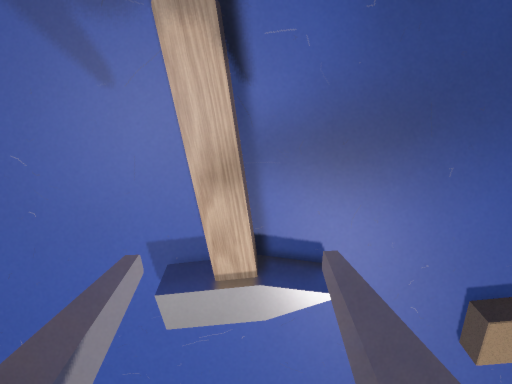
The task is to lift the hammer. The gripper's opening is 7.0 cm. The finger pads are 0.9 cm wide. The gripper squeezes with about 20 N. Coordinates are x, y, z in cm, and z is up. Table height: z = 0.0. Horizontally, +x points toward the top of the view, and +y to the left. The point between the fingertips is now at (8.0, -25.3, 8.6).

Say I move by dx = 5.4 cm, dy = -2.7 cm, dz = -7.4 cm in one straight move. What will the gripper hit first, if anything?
The hammer
